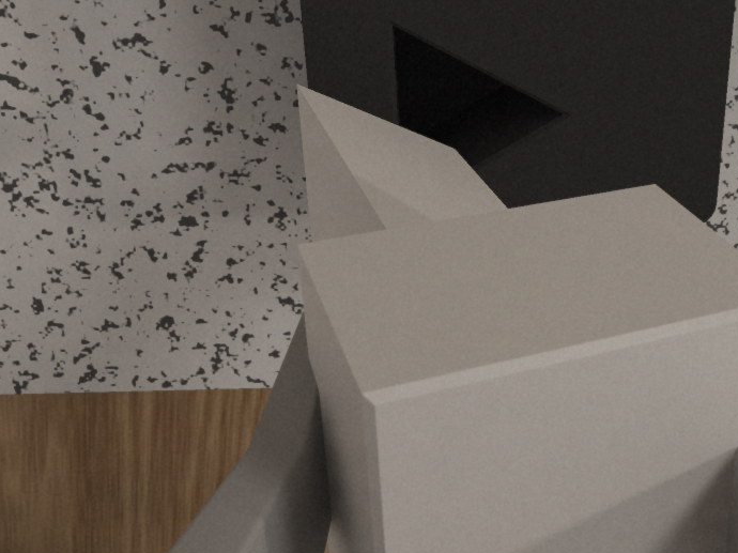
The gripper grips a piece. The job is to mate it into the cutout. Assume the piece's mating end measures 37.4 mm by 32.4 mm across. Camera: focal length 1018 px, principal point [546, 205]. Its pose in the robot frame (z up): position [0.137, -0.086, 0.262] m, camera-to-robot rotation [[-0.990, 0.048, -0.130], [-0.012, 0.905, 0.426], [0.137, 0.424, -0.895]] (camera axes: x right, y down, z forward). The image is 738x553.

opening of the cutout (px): [453, 119]
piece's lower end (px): [356, 162]
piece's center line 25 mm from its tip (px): [387, 211]
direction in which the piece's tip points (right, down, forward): [-0.39, -0.40, 0.83]
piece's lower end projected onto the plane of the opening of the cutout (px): [359, 130]
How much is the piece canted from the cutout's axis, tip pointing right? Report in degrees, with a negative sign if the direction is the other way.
-15
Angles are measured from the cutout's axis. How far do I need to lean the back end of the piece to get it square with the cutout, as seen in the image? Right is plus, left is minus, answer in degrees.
-15°
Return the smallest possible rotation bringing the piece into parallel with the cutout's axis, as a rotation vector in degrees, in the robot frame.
[0, 15, 0]
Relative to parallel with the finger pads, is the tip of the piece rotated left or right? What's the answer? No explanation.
left
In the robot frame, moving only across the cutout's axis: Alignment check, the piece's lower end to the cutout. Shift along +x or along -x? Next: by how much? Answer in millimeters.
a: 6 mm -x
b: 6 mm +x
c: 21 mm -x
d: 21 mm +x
c
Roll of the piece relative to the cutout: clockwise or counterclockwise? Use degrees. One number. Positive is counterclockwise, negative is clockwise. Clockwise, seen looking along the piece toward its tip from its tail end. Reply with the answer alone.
0
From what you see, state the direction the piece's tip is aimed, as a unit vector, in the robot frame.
[0.26, 0.00, -0.97]
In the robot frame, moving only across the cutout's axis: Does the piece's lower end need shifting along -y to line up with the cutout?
yes
